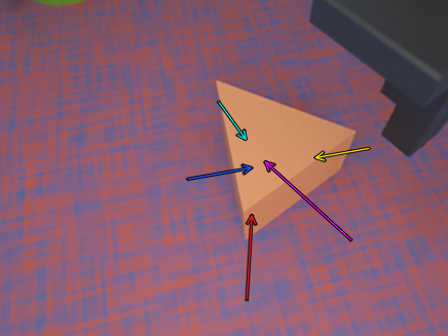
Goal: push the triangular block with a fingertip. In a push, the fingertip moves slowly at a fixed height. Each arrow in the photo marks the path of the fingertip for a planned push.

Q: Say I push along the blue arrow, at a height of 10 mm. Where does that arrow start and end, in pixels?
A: From (187, 179) to (251, 167)

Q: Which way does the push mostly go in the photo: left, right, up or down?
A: right

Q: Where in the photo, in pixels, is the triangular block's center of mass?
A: (269, 157)

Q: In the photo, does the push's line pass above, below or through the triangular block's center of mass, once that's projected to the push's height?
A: Through it

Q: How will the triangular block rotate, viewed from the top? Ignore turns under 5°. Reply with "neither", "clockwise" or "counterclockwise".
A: neither
